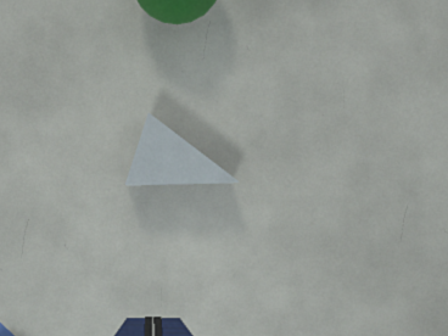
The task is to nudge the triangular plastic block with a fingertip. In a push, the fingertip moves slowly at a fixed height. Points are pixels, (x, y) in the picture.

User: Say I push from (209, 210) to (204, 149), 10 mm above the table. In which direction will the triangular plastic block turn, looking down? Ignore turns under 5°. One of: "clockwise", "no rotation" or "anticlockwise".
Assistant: anticlockwise
